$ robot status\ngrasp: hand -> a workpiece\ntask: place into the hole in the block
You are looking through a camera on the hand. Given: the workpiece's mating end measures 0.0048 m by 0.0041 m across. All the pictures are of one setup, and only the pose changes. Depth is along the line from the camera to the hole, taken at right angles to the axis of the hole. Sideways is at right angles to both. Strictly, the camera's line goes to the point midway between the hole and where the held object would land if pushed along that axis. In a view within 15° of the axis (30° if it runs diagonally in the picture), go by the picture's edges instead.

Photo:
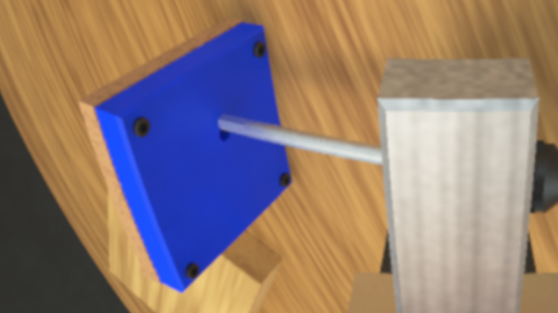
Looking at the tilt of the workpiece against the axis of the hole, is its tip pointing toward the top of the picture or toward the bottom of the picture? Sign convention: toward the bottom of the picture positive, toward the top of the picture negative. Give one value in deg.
2
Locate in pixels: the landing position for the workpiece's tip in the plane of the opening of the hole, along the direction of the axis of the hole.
[221, 121]
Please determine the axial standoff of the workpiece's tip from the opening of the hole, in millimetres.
0.6

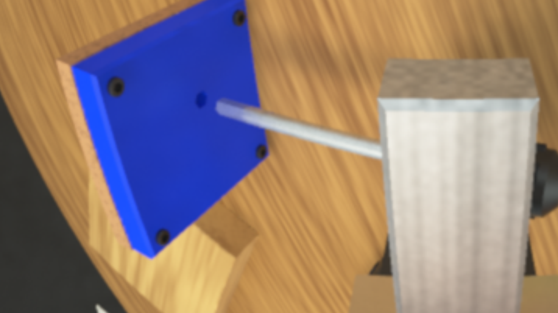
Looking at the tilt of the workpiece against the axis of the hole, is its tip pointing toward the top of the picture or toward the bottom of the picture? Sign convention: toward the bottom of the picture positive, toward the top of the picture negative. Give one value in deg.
0
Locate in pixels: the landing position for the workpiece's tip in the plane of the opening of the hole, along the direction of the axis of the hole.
[201, 99]
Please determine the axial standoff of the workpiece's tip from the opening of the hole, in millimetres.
7.6

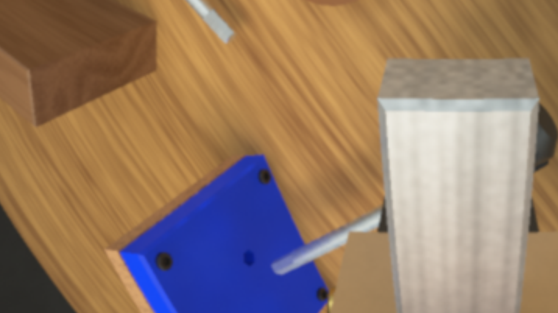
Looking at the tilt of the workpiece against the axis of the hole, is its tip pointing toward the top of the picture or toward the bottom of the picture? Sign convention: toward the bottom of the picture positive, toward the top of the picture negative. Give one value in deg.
18
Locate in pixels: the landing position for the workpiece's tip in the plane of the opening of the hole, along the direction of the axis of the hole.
[253, 266]
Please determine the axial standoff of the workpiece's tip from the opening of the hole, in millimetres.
9.9
